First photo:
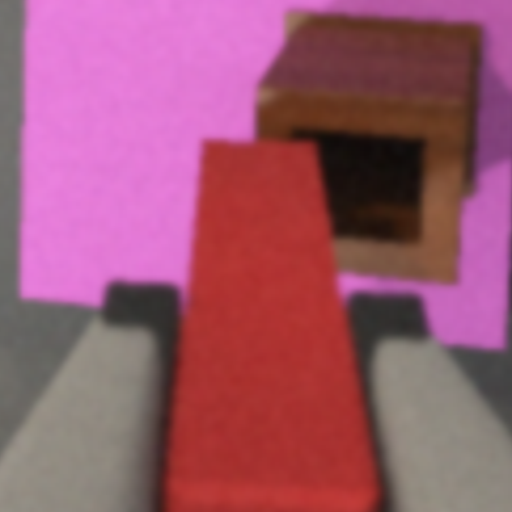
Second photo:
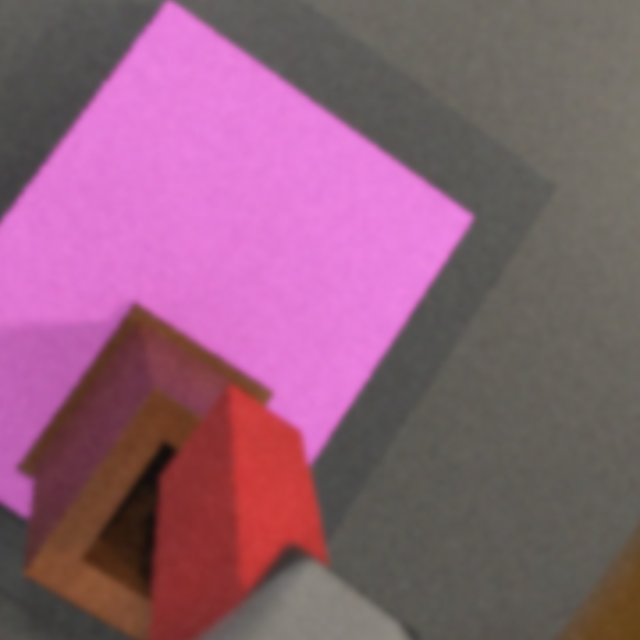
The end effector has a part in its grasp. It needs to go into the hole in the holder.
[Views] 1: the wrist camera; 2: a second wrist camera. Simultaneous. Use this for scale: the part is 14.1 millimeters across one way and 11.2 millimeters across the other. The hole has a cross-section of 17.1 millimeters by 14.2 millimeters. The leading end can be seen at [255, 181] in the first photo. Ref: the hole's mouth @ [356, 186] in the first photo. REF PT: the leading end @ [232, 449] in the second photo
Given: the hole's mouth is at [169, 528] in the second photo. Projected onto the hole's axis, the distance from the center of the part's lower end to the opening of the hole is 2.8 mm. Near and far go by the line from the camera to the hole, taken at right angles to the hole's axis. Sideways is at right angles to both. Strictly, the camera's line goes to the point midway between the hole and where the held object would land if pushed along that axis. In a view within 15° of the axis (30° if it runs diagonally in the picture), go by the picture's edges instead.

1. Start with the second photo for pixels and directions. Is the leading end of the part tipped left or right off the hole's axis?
Right

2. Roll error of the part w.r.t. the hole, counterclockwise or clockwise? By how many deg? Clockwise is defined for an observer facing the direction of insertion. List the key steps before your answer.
Across its leading end, its midline runs from [201, 430] to [262, 468]
Matched to the hole, that would run from [201, 430] to [262, 468]
So it's rolled about 0°
=> 0°

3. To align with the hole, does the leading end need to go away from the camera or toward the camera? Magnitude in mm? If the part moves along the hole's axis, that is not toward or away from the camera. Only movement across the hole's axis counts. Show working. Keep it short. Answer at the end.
The second photo: leading end at [232, 449], hole at [169, 528]
The first photo: leading end at [255, 181], hole at [356, 186]
Let g be the gap along the axis, d the offset away from the second photo's camera, and s the offset to the right in the second photo
s ≈ 9.9 mm
In the second photo it looks -6.8 mm out along the axis: 0.34 g + 0.94 d - 0.08 s = -6.8
In the first photo it looks 3.1 mm out along the axis: 0.3 g - 0.86 d - 0.41 s = 3.1
Solving: g = 2.7 mm, d = -7.4 mm
=> Away, 7.4 mm

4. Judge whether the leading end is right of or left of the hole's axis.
Right

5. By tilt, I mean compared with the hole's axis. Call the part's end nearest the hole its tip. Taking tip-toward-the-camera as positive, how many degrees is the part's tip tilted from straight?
6 degrees

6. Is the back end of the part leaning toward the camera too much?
No
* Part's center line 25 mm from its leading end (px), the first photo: [258, 249]
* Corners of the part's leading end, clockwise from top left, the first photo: [208, 143], [305, 147], [302, 219], [206, 215]
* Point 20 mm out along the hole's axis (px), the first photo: [341, 236]
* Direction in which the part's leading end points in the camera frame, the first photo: [0.04, -0.09, 1.00]
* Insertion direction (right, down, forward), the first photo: [0.20, -0.08, 0.98]
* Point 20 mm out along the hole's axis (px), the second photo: [182, 592]
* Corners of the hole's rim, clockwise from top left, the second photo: [163, 439], [254, 497], [175, 616], [80, 560]
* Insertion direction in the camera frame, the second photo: [-0.28, 0.04, 0.96]
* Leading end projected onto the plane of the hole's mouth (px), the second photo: [229, 443]
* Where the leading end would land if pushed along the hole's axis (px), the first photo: [259, 175]

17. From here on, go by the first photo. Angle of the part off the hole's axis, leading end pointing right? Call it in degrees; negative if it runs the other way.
-9

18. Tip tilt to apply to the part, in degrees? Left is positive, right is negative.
-9°
